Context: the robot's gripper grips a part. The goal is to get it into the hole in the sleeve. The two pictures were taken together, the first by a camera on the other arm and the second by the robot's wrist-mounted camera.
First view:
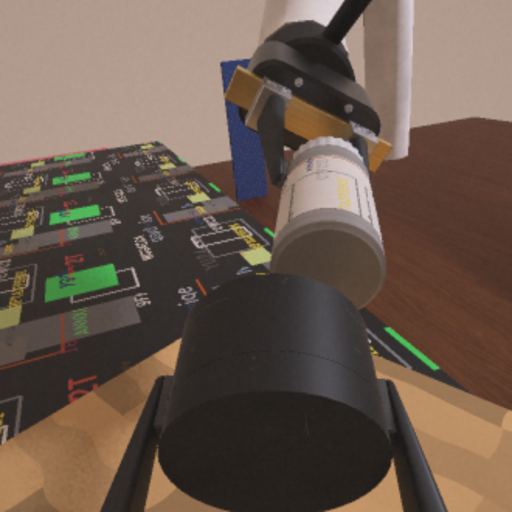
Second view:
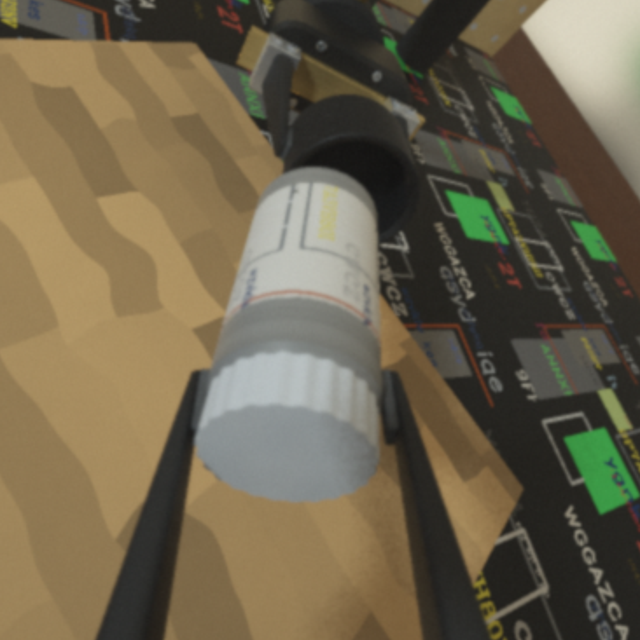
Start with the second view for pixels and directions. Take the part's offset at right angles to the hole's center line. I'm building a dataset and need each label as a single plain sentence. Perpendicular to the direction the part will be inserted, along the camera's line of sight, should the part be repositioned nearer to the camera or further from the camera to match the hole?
It should be repositioned further from the camera.

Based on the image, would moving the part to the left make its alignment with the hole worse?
Yes

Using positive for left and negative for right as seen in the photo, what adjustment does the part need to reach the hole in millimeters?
-12.7 mm

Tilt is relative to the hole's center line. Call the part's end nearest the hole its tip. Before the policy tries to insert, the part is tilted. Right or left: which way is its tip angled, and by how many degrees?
Right, 5.7 degrees

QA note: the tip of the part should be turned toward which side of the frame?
Left
